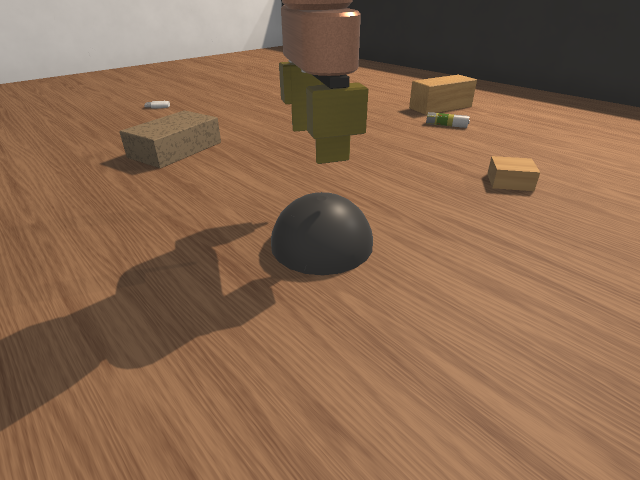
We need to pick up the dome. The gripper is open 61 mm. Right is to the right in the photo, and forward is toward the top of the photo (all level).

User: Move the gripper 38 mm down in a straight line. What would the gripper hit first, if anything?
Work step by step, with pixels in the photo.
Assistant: Path of the gripper's tip: (318, 144) to (319, 193)
Height above the table: 62 mm to 24 mm
After 26 mm, a finger hits the dome at (325, 199).
Answer: The dome
